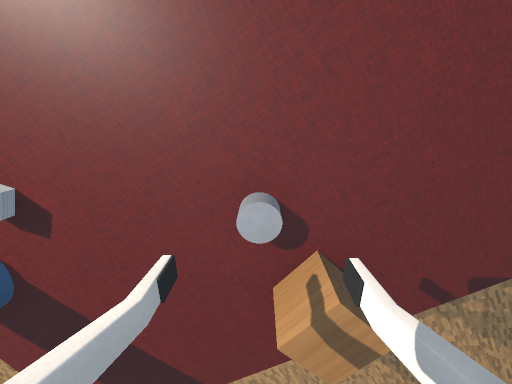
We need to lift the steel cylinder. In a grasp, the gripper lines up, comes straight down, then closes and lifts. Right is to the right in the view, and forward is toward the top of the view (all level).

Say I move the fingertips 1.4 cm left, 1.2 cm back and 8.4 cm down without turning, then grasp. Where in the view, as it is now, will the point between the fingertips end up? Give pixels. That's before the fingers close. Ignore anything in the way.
(243, 213)

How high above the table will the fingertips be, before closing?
1.2 cm

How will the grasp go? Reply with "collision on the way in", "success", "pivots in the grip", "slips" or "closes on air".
success
